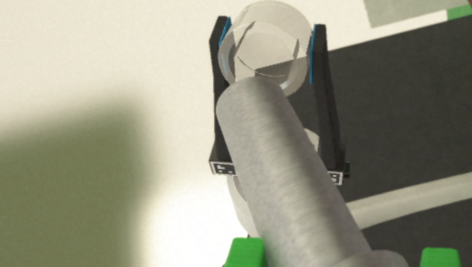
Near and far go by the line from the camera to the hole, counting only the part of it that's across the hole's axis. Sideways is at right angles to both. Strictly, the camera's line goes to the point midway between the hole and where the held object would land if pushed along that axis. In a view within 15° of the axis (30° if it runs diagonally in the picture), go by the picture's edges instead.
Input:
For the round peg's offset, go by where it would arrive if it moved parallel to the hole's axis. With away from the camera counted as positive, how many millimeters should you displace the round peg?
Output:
4.6 mm
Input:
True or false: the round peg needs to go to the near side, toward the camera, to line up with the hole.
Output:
False
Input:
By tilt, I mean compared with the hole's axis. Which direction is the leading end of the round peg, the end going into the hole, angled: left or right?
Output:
left
